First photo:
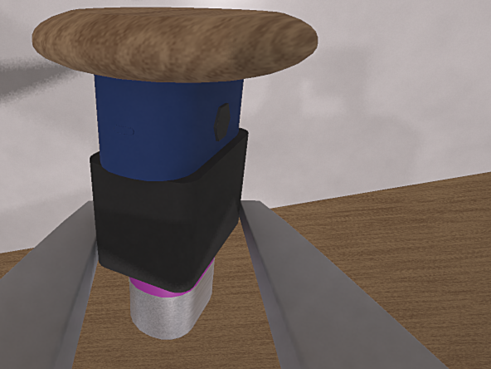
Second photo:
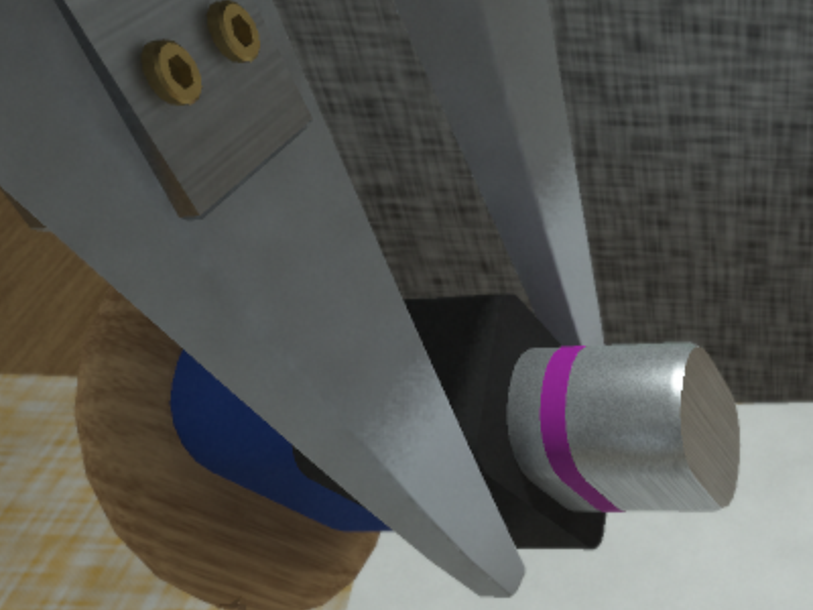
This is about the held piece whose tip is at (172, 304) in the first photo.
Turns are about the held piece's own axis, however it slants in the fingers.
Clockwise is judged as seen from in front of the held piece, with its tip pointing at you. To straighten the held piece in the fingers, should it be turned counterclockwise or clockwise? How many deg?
Clockwise, 28 degrees
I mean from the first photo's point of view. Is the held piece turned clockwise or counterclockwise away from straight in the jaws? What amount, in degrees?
Clockwise, 28 degrees
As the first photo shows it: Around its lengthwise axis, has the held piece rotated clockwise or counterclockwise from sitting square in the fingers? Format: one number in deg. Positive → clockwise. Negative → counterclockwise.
28
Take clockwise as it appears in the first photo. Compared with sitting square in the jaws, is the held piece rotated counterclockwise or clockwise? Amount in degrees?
Clockwise, 28 degrees
